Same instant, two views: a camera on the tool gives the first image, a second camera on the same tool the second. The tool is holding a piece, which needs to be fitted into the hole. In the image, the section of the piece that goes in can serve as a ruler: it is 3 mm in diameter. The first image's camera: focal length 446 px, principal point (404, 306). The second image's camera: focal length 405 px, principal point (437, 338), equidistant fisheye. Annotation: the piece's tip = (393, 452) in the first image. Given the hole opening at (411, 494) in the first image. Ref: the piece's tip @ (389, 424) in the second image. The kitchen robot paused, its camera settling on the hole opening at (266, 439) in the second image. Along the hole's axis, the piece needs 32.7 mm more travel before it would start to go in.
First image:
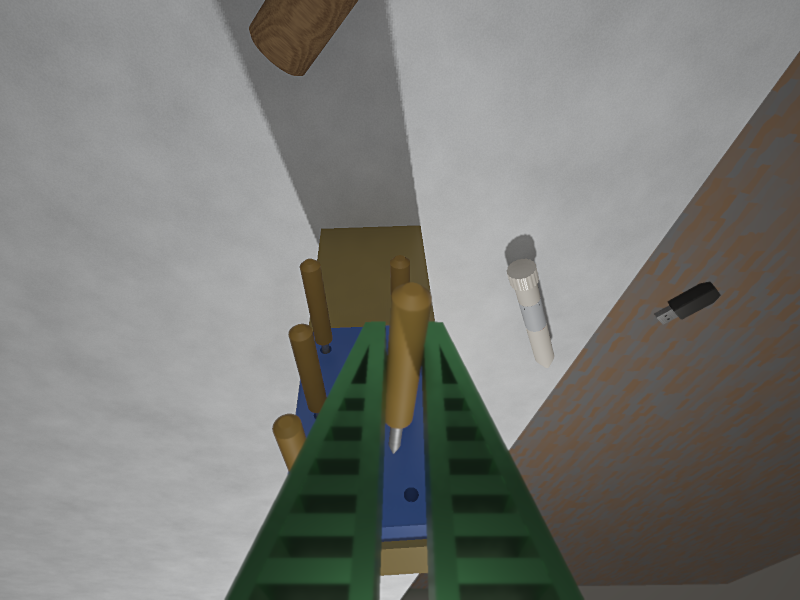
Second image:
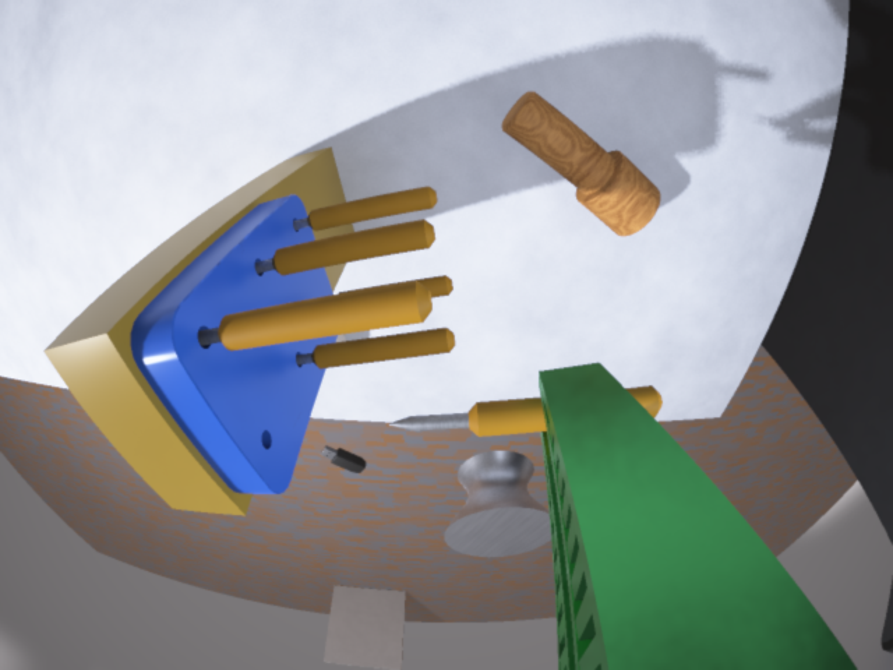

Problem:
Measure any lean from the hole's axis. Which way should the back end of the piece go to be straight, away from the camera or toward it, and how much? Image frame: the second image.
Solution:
Toward the camera, 3 degrees.

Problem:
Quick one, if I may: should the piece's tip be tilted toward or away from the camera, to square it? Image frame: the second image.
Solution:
Away

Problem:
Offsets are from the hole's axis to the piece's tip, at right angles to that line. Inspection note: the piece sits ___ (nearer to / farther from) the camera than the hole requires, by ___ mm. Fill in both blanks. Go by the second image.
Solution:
Nearer to, 5.5 mm

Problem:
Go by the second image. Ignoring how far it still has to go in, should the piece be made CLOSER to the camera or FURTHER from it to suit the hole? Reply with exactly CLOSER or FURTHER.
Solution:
FURTHER

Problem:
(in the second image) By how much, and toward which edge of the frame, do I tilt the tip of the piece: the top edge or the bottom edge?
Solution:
3° toward the bottom edge

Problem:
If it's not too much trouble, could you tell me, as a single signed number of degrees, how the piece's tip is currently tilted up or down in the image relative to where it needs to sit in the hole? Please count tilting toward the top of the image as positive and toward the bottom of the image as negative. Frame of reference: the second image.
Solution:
+3°
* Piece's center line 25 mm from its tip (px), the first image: (400, 397)
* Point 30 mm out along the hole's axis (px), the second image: (384, 432)
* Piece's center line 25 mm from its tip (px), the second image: (513, 416)
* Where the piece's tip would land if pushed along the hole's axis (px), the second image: (253, 433)
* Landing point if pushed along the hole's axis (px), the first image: (395, 503)
